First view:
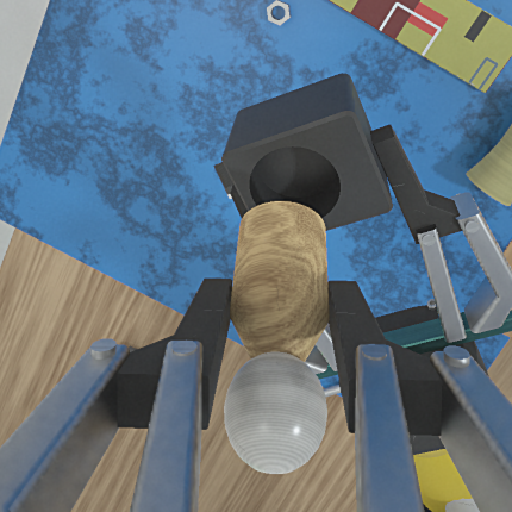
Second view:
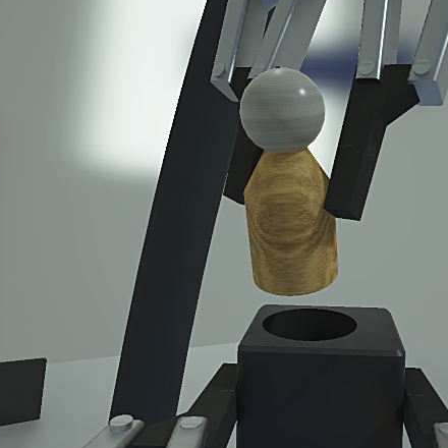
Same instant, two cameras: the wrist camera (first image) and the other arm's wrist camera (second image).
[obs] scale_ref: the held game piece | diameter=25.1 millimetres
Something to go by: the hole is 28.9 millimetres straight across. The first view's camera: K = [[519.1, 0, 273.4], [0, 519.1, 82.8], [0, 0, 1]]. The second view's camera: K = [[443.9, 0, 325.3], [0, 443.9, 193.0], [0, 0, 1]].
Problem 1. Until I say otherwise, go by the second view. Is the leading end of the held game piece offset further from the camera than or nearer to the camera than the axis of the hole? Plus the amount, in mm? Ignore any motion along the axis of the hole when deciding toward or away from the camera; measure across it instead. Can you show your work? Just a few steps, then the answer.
The second view: leading end at (296, 275), hole at (309, 323)
The first view: leading end at (282, 228), hole at (294, 187)
Let g be the gap along the axis, d the offset away from the second view's camera, and s the offset to the right in the second view
s ≈ -4.5 mm
In the second view it looks 13.6 mm out along the axis: 0.94 g + 0.33 d + 0.01 s = 13.6
In the first view it looks 12.2 mm out along the axis: 0.55 g - 0.72 d - 0.42 s = 12.2
Solving: g = 15.4 mm, d = -2.5 mm
Final answer: nearer, 2.5 mm
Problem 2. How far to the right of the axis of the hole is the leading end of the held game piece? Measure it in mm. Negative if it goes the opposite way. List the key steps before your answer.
Leading end at (296, 275), hole at (309, 323)
Gap along the axis ≈ 15.4 mm
Pushed straight in, it lands at (295, 325)
Its miss has a component of 14.8 px to the left
Scale that way ≈ 3.31 px/mm
Offset = 14.8 / 3.31 = 4.5 mm
Final answer: -4.5
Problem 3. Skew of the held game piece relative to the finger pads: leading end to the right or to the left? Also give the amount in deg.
right, 1°
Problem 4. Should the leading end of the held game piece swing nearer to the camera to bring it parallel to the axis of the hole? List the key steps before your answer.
If it were straight, the held game piece would be seen about 77° from end-on
It's seen about 63° from end-on
Its tail end leans 77 - 63 = 14° nearer to the camera, so its leading end points further from the camera
Final answer: yes
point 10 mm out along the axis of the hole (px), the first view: (293, 205)
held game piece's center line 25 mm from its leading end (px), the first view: (279, 309)
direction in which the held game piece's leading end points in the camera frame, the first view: [0.05, -0.60, 0.80]
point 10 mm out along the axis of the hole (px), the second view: (310, 290)
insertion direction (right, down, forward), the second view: [-0.02, 1.00, 0.05]
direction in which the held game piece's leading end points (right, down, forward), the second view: [0.05, 0.95, 0.29]
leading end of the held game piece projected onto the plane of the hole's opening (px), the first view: (285, 198)
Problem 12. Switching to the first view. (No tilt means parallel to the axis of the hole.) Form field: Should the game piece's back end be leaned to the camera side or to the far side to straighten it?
The back end should be leaned 15° to the camera side.
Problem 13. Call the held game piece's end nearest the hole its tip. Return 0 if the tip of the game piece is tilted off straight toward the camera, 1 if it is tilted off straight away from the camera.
0
